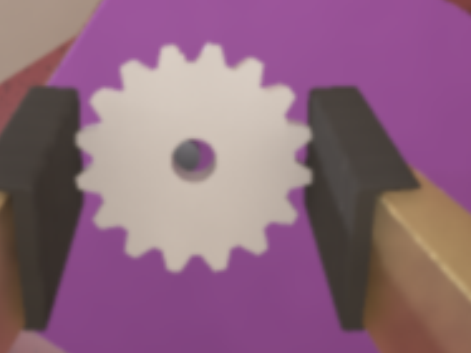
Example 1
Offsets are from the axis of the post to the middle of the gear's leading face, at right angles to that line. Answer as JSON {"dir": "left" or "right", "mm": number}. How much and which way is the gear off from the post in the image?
{"dir": "right", "mm": 2.4}
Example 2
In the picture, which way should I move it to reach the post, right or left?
left
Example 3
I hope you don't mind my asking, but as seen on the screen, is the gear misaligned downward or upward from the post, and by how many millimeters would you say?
Upward, 1.9 mm
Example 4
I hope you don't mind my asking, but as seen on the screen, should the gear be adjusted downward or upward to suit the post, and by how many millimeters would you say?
Downward, 1.9 mm
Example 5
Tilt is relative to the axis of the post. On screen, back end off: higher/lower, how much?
Lower, 5.0°
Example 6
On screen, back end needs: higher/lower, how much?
Higher, 5.0°
